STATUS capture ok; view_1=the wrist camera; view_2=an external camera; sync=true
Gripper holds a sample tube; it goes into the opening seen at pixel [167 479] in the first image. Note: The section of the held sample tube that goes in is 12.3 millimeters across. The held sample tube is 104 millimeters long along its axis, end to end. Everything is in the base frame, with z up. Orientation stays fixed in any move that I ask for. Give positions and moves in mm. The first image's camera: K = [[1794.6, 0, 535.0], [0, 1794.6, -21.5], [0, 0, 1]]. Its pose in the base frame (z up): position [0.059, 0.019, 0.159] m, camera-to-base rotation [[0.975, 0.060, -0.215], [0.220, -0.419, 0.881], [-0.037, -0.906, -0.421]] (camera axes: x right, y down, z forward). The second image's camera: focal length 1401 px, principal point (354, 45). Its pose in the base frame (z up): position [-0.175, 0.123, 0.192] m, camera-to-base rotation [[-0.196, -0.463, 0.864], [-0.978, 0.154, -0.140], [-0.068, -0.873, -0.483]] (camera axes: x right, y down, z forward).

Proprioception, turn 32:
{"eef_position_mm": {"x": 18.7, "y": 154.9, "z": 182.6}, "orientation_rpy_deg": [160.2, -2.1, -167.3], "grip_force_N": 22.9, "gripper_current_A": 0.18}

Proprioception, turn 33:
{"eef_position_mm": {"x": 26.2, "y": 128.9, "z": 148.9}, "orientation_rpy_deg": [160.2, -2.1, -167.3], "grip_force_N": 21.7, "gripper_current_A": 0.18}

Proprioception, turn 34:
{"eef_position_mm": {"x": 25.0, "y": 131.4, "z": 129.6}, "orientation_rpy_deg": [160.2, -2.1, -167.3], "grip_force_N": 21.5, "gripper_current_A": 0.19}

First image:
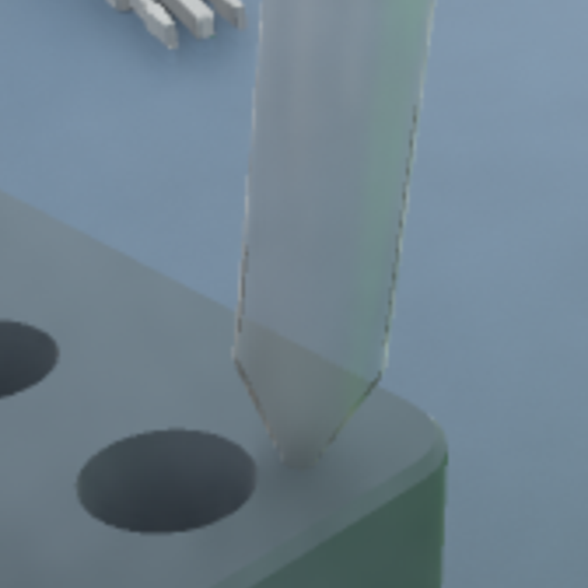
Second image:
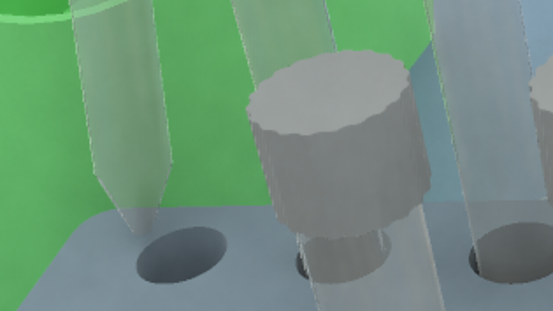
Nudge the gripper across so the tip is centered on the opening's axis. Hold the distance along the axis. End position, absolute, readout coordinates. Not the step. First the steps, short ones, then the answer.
Now at {"x": 25.0, "y": 131.4, "z": 129.6}
Move by {"x": -9.2, "y": -5.5, "z": 1.3}
x: 25.0 - 9.2 = 15.8
y: 131.4 - 5.5 = 125.9
z: 129.6 + 1.3 = 130.9
So: {"x": 15.8, "y": 125.9, "z": 130.9}
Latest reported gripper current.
0.19 A
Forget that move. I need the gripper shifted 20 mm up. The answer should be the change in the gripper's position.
{"x": 0.0, "y": 0.0, "z": 20.0}
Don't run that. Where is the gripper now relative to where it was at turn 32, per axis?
{"x": 6.3, "y": -23.5, "z": -53.0}
